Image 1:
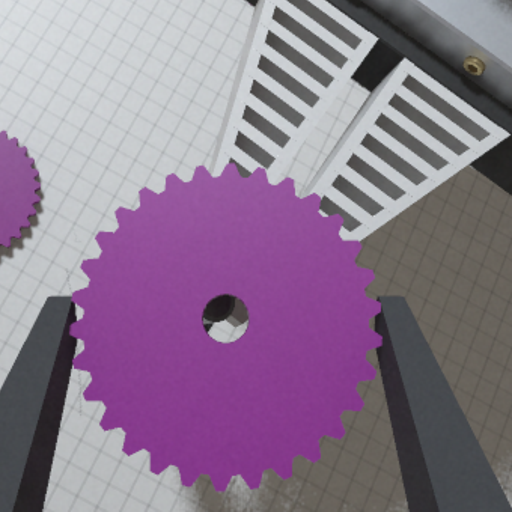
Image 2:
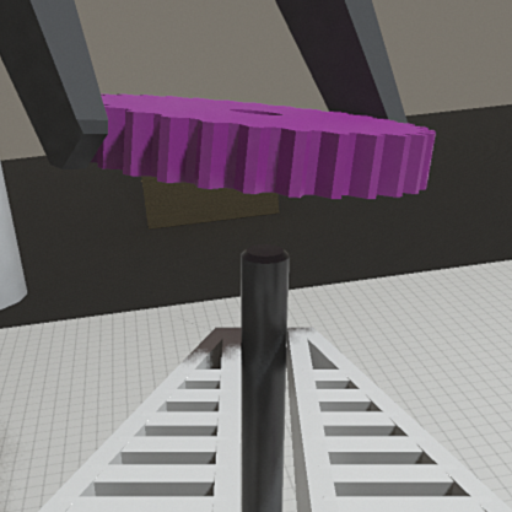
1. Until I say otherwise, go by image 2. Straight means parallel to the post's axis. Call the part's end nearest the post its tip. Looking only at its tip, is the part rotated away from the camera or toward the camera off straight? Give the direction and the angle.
Toward the camera, 5°
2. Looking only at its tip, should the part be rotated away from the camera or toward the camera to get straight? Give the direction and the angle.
Away from the camera, 5°
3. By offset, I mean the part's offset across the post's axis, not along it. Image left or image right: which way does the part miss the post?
Image left
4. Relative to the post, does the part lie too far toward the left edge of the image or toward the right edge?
It lies too far toward the left edge.
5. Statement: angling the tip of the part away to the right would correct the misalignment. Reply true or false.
true
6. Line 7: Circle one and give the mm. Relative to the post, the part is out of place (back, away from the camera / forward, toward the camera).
Back, away from the camera, 2.6 mm
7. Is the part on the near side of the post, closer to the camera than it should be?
No
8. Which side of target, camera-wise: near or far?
Far.
